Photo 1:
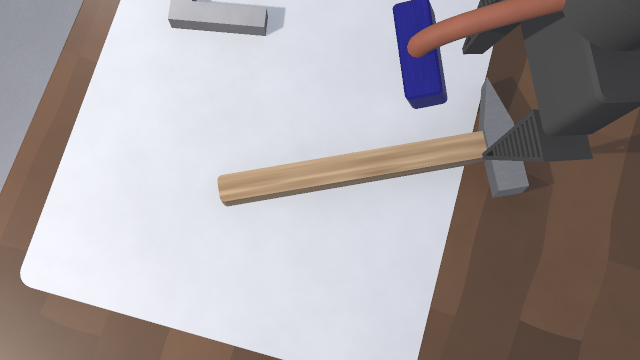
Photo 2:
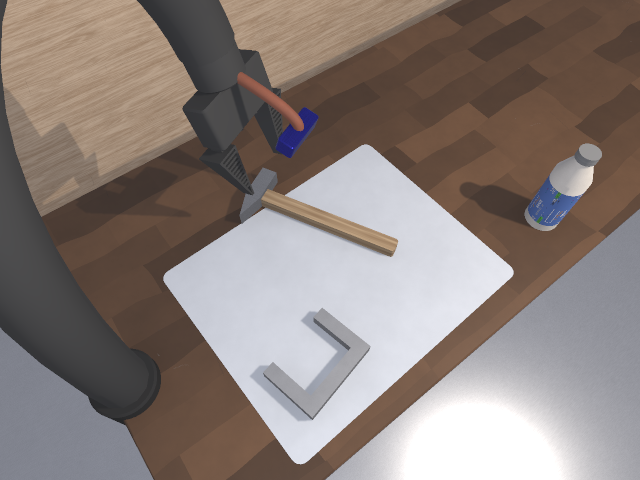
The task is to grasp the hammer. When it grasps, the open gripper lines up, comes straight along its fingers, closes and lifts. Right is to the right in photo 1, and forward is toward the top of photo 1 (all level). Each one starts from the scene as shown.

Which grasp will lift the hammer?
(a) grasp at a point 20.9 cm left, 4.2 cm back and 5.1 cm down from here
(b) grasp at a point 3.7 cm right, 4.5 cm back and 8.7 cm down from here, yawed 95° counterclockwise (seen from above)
(b)
